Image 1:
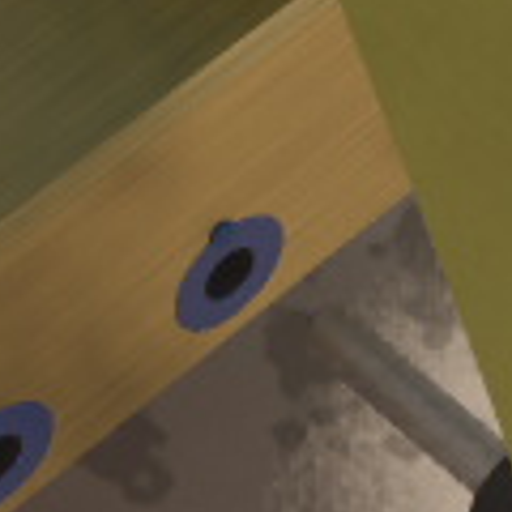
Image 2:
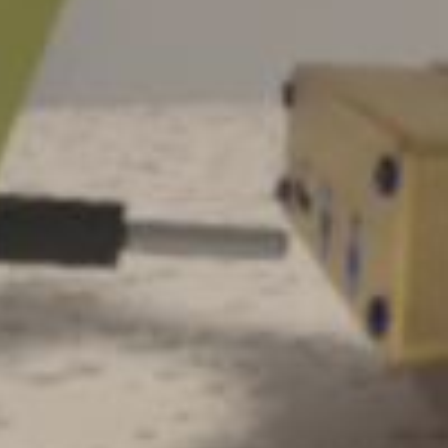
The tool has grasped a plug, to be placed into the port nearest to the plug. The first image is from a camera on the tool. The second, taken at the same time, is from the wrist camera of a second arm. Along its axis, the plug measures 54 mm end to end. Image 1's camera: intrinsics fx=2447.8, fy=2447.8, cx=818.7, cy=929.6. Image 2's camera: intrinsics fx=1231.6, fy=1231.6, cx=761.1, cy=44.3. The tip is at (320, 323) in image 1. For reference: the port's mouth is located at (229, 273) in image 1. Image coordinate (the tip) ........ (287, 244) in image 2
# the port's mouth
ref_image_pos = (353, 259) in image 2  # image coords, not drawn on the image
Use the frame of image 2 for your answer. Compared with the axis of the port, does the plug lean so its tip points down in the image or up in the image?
Down

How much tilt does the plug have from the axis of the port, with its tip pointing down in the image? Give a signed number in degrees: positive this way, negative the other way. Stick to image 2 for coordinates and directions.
5

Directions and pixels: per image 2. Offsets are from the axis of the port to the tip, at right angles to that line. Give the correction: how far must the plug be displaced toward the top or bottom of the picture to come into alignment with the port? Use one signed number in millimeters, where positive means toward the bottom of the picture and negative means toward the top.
+2.0 mm

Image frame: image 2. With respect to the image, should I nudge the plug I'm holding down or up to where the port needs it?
down

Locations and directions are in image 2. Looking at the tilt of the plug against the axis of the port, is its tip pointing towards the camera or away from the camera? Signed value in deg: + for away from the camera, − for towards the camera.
1

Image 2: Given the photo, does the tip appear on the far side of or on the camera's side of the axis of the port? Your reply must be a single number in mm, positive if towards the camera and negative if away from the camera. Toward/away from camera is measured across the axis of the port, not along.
1.5

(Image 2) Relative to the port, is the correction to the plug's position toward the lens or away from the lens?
Away from the lens
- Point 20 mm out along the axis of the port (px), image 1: (437, 465)
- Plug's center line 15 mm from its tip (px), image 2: (150, 237)
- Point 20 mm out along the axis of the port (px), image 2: (177, 265)
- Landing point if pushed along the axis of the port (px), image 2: (356, 242)
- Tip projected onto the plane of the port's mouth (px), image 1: (236, 245)

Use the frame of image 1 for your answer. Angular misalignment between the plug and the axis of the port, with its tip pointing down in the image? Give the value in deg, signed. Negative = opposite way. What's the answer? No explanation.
2

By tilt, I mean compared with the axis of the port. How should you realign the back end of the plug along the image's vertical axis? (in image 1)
Tilt it down
